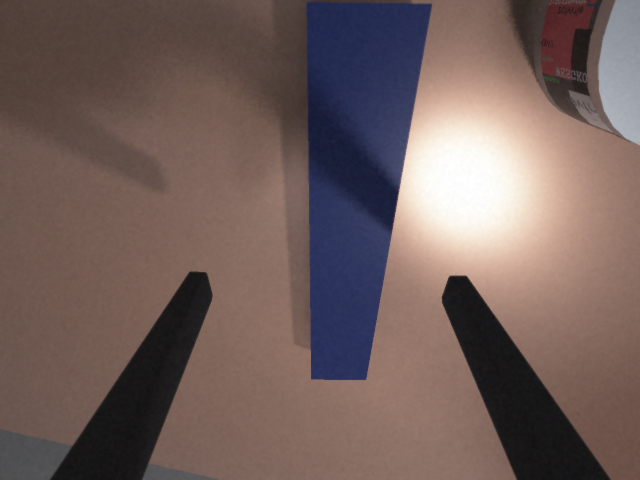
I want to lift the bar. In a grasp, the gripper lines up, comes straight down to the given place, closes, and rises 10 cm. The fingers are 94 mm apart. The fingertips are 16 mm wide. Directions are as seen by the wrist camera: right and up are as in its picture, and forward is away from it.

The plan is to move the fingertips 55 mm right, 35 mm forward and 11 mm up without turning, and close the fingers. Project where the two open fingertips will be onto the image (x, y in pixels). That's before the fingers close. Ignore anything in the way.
(341, 252) and (523, 254)

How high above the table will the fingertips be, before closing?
14 mm

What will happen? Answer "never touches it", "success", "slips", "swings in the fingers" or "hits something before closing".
hits something before closing
